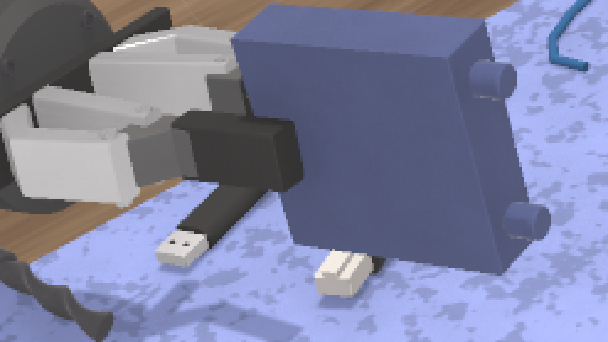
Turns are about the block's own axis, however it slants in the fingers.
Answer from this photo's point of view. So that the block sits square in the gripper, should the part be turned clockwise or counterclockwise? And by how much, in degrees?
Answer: clockwise, 7.8 degrees
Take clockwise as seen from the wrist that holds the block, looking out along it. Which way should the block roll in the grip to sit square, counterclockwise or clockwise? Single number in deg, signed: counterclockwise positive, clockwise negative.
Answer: 7.8
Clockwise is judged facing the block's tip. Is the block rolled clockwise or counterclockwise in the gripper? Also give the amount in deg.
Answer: counterclockwise, 7.8 degrees
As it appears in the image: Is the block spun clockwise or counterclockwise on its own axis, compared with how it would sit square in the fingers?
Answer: counterclockwise
